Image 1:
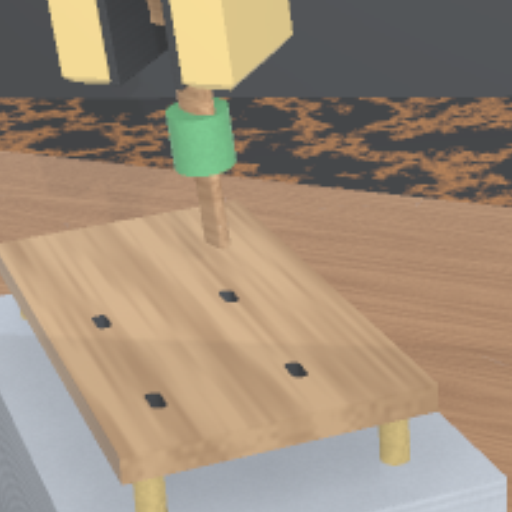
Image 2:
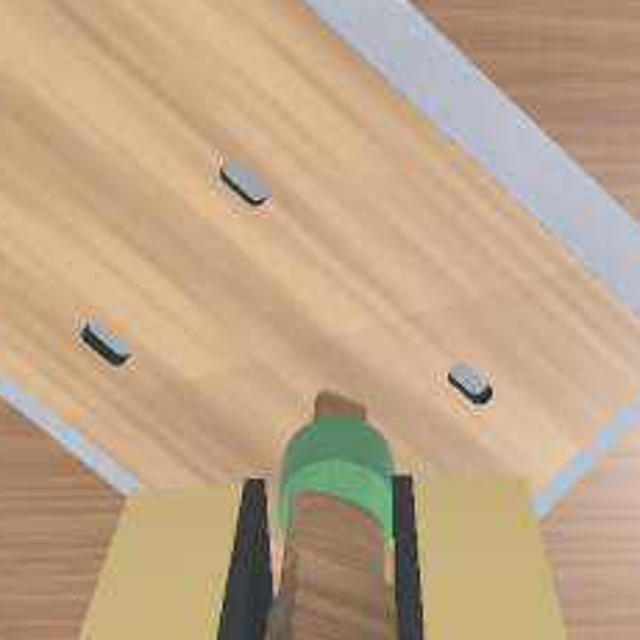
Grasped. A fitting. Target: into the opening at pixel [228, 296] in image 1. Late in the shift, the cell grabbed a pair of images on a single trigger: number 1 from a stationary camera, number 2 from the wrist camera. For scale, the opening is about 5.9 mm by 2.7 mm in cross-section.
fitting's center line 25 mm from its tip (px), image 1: x=195, y=103
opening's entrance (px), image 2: x=244, y=183
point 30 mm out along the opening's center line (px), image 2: x=222, y=224

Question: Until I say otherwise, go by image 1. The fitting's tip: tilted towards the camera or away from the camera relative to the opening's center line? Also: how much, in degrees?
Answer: away, 5°

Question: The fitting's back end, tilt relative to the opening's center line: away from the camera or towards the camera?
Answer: towards

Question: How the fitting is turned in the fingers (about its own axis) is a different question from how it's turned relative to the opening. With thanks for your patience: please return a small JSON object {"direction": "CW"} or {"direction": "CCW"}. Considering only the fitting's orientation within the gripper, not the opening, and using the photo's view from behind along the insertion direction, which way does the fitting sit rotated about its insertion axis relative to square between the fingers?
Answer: {"direction": "CW"}

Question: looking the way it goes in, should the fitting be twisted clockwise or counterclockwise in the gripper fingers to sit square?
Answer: counterclockwise

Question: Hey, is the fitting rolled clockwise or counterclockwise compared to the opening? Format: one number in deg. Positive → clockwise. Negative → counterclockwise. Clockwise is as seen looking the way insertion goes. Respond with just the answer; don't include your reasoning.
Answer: -19
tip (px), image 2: x=340, y=405
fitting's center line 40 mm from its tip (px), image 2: x=333, y=612
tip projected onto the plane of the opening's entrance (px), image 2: x=340, y=359
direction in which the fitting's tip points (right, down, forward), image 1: [0.13, 0.91, 0.40]
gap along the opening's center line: 19.0 mm
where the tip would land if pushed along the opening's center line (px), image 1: x=225, y=348

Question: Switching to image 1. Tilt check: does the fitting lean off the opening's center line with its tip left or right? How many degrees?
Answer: right, 4°
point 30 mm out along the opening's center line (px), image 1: x=217, y=138

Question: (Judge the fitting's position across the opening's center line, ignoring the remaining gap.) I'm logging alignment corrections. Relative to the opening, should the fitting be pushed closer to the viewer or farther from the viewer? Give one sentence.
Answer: It should be pushed farther from the viewer.
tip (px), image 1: x=218, y=243

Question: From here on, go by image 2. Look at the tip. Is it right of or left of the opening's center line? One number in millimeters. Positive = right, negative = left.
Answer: 10.3

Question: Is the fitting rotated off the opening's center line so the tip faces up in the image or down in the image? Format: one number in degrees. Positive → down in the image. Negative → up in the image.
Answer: -7
